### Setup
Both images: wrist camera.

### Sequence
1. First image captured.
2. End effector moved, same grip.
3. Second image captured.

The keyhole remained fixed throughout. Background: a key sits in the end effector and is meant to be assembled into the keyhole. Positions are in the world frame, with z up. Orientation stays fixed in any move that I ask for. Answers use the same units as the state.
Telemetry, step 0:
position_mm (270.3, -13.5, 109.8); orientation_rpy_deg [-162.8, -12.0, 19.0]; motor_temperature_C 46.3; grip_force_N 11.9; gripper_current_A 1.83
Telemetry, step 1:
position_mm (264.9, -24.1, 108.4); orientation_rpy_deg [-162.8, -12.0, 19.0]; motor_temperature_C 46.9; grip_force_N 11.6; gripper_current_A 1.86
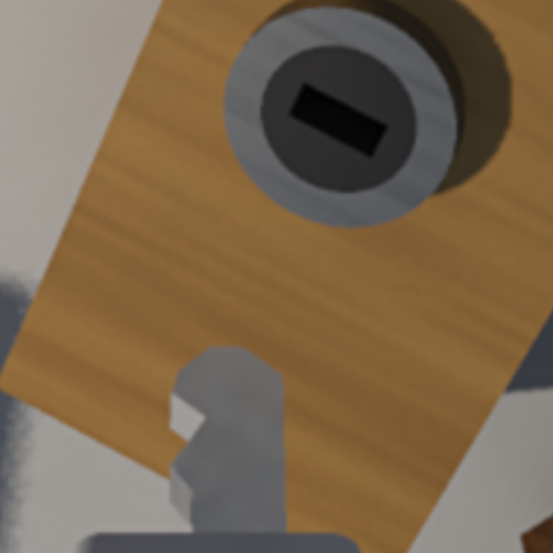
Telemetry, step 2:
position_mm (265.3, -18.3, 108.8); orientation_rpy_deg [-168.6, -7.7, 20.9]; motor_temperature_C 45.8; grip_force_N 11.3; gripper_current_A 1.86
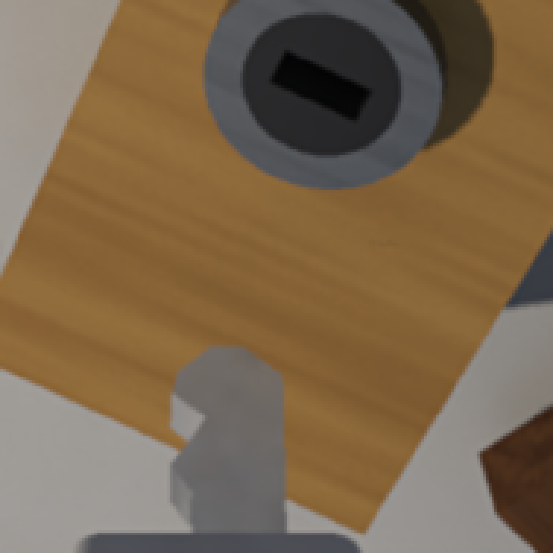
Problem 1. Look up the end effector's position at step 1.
(264.9, -24.1, 108.4)

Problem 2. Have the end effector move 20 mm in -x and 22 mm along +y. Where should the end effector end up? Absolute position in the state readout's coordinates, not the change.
(245.3, 3.7, 108.8)

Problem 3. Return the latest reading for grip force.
11.3 N
